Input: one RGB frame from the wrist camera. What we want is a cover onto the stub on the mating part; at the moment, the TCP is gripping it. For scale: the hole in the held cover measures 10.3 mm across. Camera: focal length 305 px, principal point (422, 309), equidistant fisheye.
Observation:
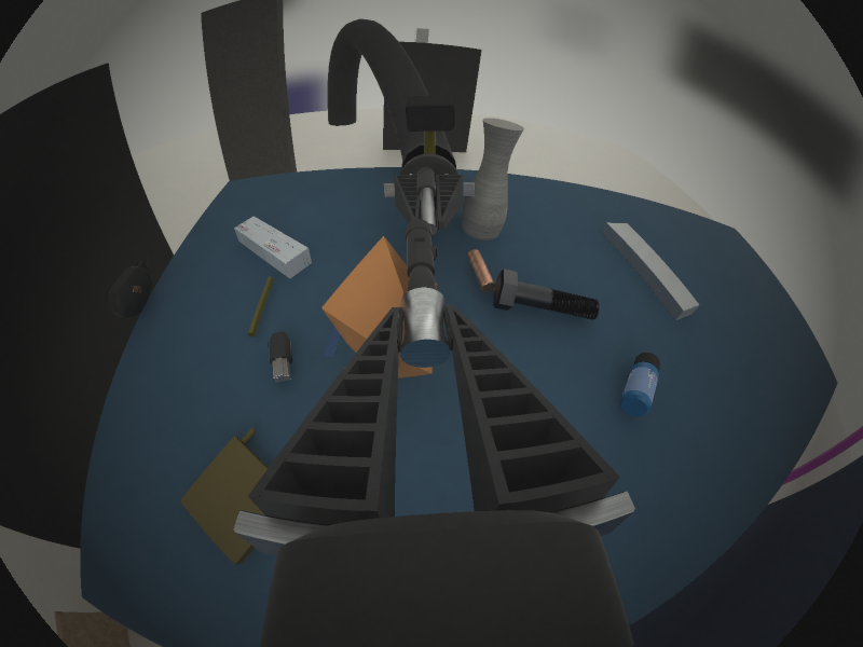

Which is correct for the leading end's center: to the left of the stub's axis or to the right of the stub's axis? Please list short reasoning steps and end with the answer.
Leading end at (418, 229), stub at (428, 229)
Gap along the axis ≈ 2.3 mm
Pushed straight on, it lands at (418, 227)
Its miss has a component of 10.3 px left
Scale that way ≈ 1.58 px/mm
Offset = 10.3 / 1.58 = 6.5 mm
Final answer: Left
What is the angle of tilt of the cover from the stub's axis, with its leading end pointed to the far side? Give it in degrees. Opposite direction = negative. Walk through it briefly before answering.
If it were straight, the cover would be seen about 34° from end-on
It's seen about 34° from end-on
Its rear end leans 34 - 34 = 0°
Final answer: 0
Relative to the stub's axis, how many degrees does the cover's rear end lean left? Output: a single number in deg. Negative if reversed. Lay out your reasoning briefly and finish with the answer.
Leading end at (418, 229)
50 mm back along its center line: (421, 284)
If it were straight, that would be at (419, 285)
The difference has a component of 2.4 px right
At about 1.99 px/mm, that's 2.4 / 1.99 = 1.2 mm
Its rear end leans asin(1.2 / 50) = 1° that way, so its leading end points left
Final answer: -1
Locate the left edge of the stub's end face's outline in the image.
(421, 230)
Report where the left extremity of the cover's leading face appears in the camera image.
(405, 230)
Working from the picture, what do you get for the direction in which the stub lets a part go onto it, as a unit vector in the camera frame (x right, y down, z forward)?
[-0.02, -0.75, 0.66]
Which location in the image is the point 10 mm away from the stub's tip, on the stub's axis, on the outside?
(429, 239)
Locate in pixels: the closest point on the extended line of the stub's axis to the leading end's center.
(429, 231)
